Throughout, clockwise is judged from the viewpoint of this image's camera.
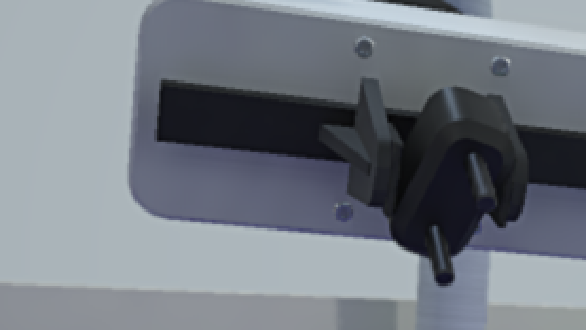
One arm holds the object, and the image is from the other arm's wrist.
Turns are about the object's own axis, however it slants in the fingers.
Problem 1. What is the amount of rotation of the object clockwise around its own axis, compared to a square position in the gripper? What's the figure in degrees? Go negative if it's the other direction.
+16
